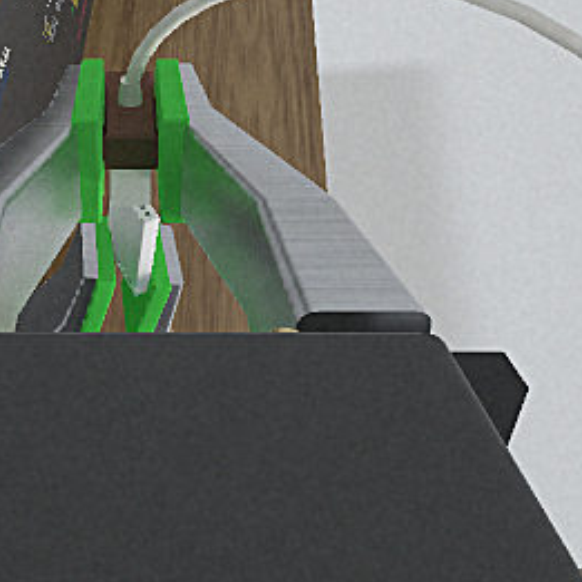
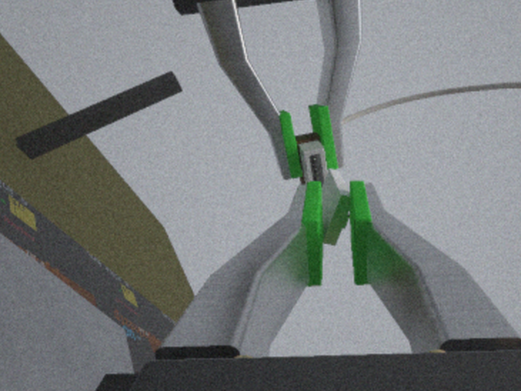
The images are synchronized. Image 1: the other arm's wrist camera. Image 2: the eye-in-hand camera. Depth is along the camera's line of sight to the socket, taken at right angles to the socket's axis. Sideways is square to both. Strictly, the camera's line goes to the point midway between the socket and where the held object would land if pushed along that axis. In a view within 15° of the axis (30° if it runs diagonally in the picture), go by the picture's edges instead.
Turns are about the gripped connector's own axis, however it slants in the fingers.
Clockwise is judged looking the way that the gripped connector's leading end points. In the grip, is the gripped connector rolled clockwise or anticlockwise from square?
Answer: Clockwise
